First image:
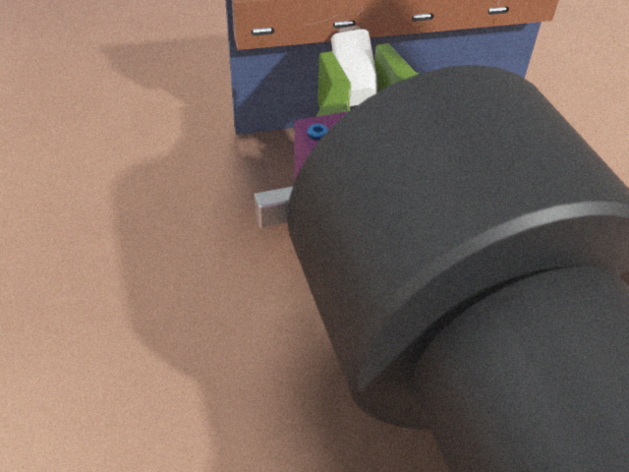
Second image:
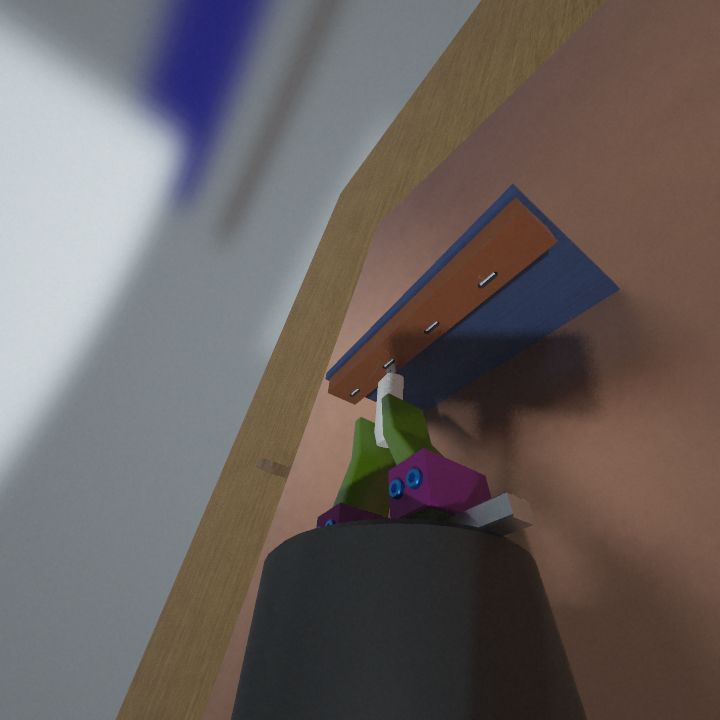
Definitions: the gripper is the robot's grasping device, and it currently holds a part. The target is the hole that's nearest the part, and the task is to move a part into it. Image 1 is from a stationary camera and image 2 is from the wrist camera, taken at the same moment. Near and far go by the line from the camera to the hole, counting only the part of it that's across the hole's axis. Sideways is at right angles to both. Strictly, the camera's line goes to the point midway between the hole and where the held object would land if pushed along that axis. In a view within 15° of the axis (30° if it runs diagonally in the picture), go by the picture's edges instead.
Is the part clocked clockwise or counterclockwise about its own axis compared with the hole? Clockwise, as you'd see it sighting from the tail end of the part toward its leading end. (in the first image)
counterclockwise

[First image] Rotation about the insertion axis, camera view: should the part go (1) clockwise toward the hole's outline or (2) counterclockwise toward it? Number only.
1

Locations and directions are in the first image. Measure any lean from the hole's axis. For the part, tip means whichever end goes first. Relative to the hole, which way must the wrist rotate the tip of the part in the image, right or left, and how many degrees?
Left, 8.9 degrees

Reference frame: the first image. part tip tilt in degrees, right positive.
8.9

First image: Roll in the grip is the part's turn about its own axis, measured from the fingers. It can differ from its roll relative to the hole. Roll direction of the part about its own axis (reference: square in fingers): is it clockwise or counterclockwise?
counterclockwise

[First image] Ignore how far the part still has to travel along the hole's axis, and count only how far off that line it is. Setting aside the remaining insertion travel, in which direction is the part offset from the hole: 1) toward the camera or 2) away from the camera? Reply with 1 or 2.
2

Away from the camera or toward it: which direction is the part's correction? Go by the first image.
Toward the camera.
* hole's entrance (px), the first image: (344, 24)
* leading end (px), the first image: (348, 29)
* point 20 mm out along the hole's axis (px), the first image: (357, 54)
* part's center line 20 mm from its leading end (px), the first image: (353, 62)
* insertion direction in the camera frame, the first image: [-0.21, -0.72, 0.66]
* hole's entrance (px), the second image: (388, 364)
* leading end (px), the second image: (391, 367)
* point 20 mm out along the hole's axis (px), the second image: (389, 396)
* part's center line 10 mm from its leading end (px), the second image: (390, 385)
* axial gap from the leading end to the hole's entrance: 3 mm
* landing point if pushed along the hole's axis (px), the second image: (391, 363)
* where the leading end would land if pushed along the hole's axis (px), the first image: (347, 25)

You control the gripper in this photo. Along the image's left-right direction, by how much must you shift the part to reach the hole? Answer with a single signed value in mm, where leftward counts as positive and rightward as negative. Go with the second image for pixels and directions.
+1 mm

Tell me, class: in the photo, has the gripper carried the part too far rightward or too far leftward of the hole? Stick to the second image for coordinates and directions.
It has carried it too far rightward.

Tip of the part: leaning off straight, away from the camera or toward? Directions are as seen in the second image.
Toward

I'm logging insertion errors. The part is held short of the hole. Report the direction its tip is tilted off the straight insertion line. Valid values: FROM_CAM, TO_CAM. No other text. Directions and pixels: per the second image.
TO_CAM

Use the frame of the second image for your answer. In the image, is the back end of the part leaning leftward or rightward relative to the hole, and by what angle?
Leftward, 3.3°

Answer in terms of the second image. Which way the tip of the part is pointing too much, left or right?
It points too much to the right.
